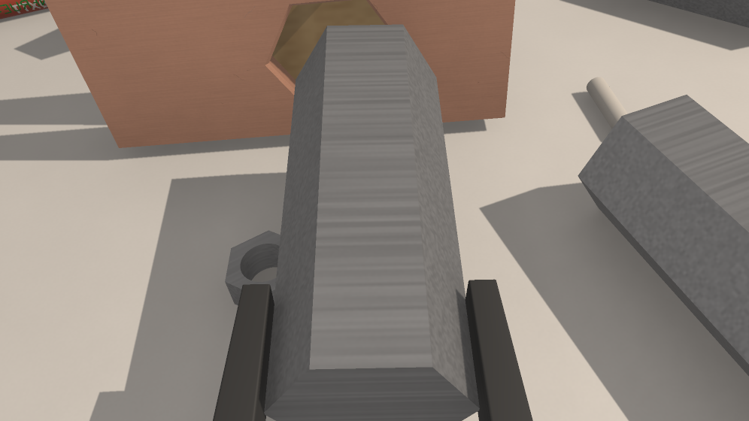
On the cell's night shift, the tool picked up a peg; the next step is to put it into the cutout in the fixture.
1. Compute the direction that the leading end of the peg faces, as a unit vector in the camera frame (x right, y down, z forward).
[-0.02, -0.76, 0.64]
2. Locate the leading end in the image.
(366, 78)
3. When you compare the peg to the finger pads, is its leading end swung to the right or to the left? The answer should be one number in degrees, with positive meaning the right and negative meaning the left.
0.1
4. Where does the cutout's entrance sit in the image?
(336, 59)
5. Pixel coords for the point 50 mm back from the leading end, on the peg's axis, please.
(368, 220)
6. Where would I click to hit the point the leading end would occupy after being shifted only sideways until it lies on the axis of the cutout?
(335, 92)
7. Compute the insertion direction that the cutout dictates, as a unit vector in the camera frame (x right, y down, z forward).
[-0.02, -0.73, 0.68]
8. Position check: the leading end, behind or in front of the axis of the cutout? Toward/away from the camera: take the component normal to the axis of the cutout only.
In front
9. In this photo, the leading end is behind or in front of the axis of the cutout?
In front
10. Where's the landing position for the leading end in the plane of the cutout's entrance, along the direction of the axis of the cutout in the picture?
(365, 45)
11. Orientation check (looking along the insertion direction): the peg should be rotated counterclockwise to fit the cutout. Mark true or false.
True
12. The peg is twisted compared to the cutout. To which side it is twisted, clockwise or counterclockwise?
Clockwise
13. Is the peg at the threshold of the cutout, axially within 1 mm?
No
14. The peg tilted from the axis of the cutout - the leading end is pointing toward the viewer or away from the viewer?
Toward
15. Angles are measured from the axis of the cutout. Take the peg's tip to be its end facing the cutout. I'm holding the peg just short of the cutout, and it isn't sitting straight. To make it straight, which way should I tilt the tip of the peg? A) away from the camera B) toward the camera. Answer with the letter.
A
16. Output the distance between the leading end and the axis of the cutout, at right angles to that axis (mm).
9.6 mm
